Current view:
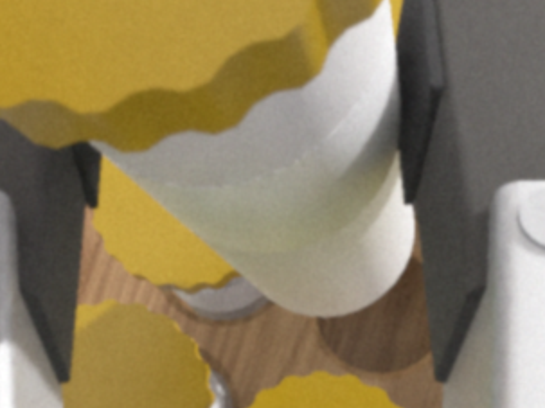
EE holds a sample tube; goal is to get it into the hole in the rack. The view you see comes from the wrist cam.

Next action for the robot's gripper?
Tilt the sample tube's tail end 6° right, pivoting on its lower end. Move the sample tube 10 mm right and 2 mm down in the image. Then slide it straight in.
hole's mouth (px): (380, 308)
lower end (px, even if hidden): (324, 231)
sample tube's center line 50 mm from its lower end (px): (263, 116)
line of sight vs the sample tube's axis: 13°
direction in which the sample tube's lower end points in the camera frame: [0.23, 0.16, 0.96]
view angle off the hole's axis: 8°
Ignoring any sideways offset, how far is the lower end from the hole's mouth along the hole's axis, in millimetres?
Can't tell exactly from nearly end-on: about 55 to 77 mm. A side view would settle it.
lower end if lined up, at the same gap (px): (400, 241)
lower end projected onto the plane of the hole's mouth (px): (328, 300)
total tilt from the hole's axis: 6°
